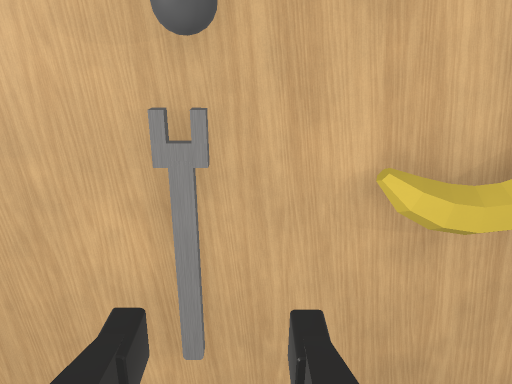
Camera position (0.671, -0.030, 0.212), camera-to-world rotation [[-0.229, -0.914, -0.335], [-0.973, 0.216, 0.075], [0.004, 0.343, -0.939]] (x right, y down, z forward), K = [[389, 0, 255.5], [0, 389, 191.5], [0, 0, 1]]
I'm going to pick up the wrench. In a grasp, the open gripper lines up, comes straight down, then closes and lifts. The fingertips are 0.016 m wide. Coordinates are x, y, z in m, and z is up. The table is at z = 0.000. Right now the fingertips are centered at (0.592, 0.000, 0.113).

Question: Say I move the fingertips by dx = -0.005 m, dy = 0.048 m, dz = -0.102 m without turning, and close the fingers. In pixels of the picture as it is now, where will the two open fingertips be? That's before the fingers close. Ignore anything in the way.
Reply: (116, 233) and (194, 234)

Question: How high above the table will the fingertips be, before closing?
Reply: 0.011 m

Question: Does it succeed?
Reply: No.

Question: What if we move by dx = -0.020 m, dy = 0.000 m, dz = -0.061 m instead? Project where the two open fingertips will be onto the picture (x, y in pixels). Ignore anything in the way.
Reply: (194, 278) and (286, 279)

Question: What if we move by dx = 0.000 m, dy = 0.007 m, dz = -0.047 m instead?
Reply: (161, 260) and (264, 261)

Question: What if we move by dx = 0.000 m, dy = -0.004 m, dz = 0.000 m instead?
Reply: (160, 330) and (301, 331)

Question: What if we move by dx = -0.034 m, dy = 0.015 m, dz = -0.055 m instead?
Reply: (170, 316) and (262, 317)

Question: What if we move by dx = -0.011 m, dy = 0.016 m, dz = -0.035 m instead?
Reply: (140, 303) and (248, 304)

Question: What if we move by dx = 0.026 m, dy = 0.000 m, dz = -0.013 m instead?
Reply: (132, 241) and (269, 243)

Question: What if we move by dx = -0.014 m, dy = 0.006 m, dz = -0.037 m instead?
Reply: (167, 302) and (273, 303)
